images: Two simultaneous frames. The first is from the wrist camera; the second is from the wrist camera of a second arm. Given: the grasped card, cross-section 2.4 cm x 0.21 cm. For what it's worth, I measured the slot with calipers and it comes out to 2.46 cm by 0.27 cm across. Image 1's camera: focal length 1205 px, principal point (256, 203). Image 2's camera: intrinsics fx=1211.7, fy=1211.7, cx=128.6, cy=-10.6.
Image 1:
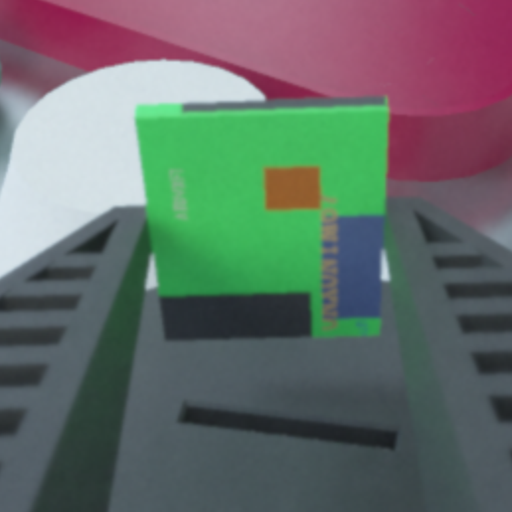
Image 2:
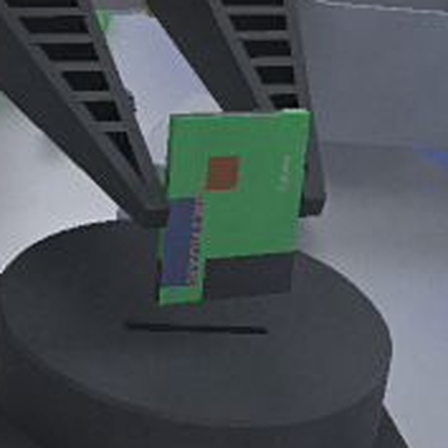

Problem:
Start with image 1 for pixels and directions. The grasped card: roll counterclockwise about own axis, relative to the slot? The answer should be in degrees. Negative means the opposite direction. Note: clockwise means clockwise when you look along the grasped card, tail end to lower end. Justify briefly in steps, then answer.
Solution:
Across its lower end, its midline runs from (165, 335) to (378, 329)
Matched to the slot, that would run from (169, 319) to (378, 346)
So it's rolled about 12° counterclockwise
=> 12
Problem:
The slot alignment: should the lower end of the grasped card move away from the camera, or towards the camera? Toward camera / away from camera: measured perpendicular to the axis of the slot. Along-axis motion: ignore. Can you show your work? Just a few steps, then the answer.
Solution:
Image 1: lower end at (272, 332), slot at (288, 424)
Image 2: lower end at (223, 296), slot at (195, 326)
Let g be the gap along the axis, d the offset away from image 1's camera, and s the offset to the right in image 1
s ≈ -1.1 mm
In image 1 it looks 10.3 mm out along the axis: 0.65 g + 0.76 d = 10.3
In image 2 it looks 5.6 mm out along the axis: 0.87 g - 0.43 d - 0.24 s = 5.6
Solving: g = 9.0 mm, d = 5.8 mm
=> Towards
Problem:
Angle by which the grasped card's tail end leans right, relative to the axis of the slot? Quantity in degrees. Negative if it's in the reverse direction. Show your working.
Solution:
Lower end at (272, 332)
30 mm back along its center line: (261, 121)
If it were straight, that would be at (254, 112)
The difference has a component of 5.8 px right
At about 10.38 px/mm, that's 5.8 / 10.38 = 0.6 mm
Its tail end leans asin(0.6 / 30) = 1° that way, so its lower end points left
=> 1
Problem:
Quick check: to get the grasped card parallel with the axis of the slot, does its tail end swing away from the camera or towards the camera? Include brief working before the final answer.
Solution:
If it were straight, the grasped card would be seen about 45° from end-on
It's seen about 42° from end-on
Its tail end leans 45 - 42 = 3° towards the camera, so its lower end points away from the camera
=> Away
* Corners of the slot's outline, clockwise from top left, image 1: (186, 402), (398, 428), (395, 447), (181, 420)
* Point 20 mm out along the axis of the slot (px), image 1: (279, 295)
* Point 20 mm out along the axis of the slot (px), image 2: (210, 220)
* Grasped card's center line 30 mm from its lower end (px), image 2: (239, 124)
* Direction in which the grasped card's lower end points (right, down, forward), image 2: [-0.07, 0.98, 0.21]
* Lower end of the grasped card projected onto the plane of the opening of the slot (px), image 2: (216, 344)
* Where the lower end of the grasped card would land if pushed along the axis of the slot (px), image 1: (276, 386)
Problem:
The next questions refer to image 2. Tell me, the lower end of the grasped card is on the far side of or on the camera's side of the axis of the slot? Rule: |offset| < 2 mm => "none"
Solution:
Camera's side
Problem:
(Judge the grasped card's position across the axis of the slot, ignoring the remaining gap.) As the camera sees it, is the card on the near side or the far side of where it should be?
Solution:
the near side
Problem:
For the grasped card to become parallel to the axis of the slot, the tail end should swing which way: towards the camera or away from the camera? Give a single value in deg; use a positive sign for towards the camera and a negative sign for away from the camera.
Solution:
2
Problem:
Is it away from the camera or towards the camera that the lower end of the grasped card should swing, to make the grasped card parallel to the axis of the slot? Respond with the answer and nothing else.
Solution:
Away
